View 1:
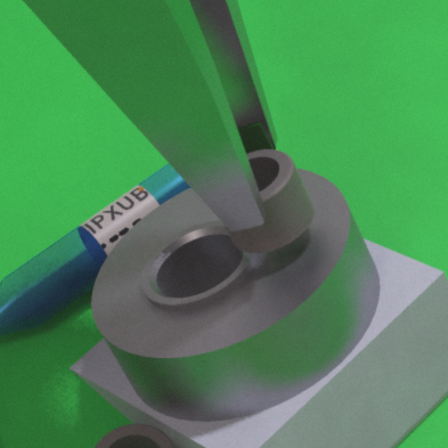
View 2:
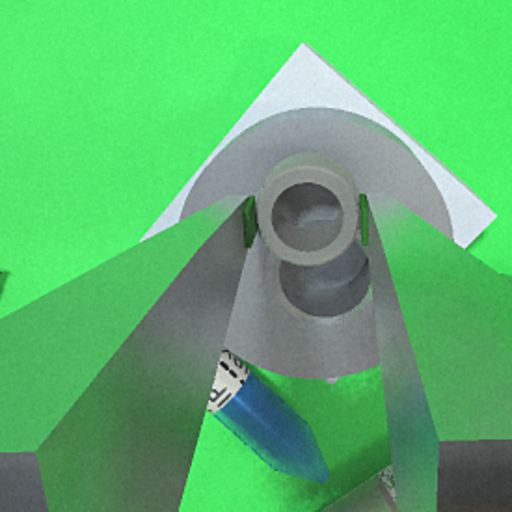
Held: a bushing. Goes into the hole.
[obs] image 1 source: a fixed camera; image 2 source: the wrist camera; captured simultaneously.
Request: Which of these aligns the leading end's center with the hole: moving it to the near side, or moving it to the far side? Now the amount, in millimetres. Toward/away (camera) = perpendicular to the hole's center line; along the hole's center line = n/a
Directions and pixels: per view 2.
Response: 30.0 mm to the far side
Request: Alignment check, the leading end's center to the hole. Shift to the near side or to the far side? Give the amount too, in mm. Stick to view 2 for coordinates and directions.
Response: 30.0 mm to the far side
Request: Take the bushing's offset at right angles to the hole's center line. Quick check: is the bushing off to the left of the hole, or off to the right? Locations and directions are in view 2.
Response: It's off to the left.
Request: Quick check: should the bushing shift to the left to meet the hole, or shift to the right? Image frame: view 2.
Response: It should shift to the right.
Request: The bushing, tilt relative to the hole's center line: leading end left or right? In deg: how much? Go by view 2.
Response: 0.0 degrees
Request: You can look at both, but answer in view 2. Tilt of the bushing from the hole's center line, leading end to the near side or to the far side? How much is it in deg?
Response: 0.0 degrees
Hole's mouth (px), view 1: [197, 261]
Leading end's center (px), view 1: [272, 222]
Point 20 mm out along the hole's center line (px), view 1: [174, 219]
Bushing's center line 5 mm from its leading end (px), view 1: [267, 211]
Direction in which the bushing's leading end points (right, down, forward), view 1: [0.34, 0.73, 0.59]
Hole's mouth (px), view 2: [325, 277]
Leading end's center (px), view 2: [310, 198]
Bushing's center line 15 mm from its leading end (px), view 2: [308, 211]
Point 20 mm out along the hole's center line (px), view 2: [324, 302]
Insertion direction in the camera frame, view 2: [-0.02, -0.27, 0.96]
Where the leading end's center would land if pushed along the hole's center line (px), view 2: [310, 193]
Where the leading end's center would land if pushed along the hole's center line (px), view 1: [279, 235]
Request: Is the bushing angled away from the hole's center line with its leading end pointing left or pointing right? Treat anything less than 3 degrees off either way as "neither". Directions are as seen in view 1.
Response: neither
